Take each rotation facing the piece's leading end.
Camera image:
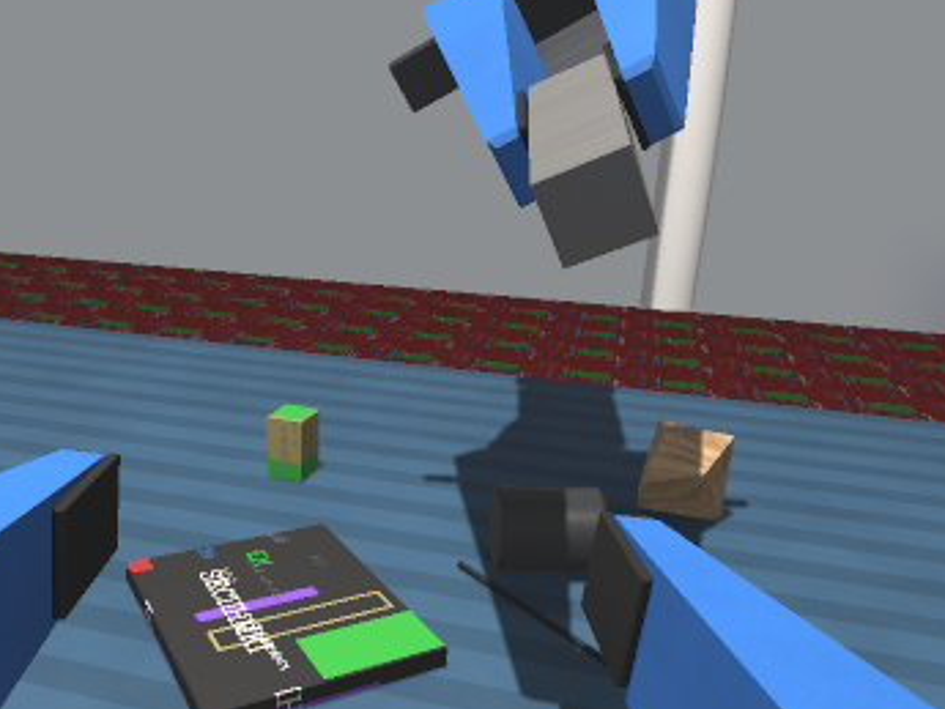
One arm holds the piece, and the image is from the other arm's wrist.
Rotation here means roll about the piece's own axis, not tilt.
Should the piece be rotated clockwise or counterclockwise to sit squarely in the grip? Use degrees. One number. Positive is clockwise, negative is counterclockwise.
-4
